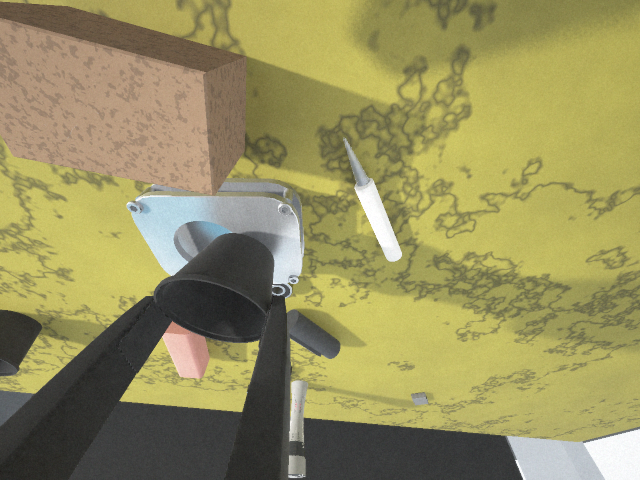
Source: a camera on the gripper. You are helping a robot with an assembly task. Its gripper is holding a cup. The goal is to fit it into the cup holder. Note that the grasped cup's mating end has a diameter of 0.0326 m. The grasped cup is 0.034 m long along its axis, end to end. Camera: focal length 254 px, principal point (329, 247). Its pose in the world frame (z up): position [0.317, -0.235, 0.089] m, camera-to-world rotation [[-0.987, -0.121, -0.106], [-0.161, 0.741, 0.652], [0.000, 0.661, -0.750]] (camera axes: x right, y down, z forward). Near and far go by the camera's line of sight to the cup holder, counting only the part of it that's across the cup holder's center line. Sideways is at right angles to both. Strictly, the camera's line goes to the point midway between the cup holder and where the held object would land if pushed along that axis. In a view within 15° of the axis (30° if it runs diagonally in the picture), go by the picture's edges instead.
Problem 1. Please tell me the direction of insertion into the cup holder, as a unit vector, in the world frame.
[0.00, 0.00, -1.00]
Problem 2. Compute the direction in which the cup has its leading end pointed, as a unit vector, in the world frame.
[-0.10, -0.05, -0.99]
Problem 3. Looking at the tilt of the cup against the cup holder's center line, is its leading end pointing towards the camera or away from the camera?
Towards
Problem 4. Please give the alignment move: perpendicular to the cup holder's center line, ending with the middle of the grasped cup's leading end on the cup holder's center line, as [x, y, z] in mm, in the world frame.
[18.0, 1.1, 0.0]
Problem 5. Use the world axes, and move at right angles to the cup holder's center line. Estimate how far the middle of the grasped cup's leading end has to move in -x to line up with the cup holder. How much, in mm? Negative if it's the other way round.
-18.0
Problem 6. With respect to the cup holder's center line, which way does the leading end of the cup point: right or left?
Right
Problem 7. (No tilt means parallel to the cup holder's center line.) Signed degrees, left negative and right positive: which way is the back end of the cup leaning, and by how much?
-4°
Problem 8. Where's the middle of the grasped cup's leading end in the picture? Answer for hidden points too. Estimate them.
(243, 257)
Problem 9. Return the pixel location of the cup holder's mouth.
(210, 248)
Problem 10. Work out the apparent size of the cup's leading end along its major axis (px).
66 px
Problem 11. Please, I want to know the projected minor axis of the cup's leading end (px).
40 px
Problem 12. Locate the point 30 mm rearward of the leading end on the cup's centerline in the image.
(218, 307)
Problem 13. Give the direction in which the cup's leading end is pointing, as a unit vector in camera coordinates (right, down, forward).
[0.11, -0.68, 0.72]
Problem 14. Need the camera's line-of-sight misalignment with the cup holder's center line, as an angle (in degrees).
48 deg
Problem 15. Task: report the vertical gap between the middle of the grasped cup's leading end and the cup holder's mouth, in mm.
4.5 mm
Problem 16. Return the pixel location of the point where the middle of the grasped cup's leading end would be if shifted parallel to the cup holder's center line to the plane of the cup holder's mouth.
(245, 251)
